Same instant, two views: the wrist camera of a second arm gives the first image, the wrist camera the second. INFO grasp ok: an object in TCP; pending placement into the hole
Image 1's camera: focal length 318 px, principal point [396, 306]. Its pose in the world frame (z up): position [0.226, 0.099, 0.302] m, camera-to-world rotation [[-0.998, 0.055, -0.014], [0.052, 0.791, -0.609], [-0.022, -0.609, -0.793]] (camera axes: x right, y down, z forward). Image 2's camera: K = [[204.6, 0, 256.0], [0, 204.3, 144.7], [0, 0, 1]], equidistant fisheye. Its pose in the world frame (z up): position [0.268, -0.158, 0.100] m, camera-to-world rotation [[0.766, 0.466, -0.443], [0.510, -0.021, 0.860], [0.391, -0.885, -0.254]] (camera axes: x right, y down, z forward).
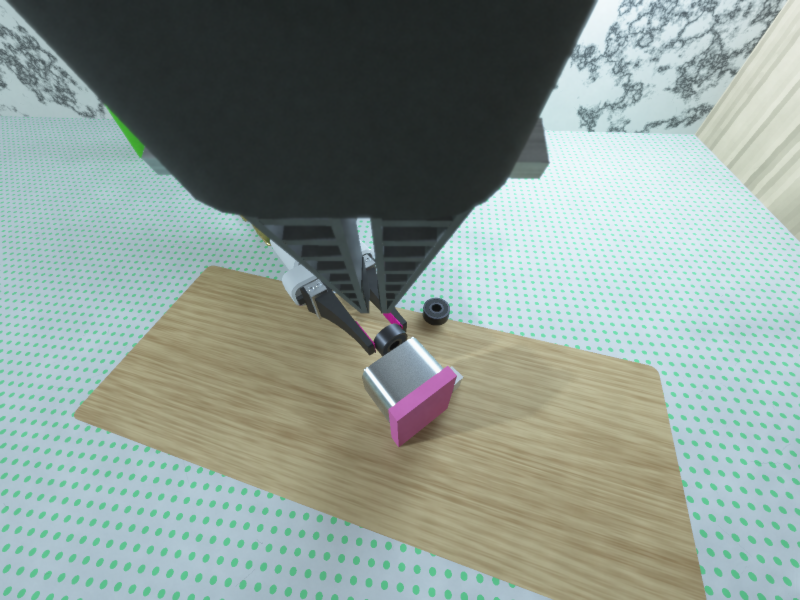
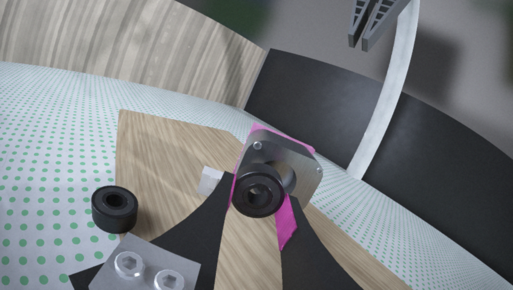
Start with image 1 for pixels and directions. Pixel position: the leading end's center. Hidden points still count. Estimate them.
[394, 345]
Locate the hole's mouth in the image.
[393, 364]
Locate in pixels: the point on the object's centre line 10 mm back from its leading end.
[388, 338]
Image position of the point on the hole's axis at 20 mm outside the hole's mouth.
[380, 348]
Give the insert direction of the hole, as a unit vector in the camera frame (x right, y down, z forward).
[0.60, 0.63, -0.50]
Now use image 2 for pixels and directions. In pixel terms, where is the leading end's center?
[257, 185]
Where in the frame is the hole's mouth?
[274, 181]
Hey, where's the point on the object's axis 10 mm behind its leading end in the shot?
[257, 193]
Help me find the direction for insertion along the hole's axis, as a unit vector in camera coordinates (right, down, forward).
[0.00, -0.28, 0.96]
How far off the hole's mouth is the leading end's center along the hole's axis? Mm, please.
15.0 mm
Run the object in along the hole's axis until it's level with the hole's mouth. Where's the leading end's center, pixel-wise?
[257, 175]
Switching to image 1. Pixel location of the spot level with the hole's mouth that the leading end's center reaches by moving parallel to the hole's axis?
[404, 356]
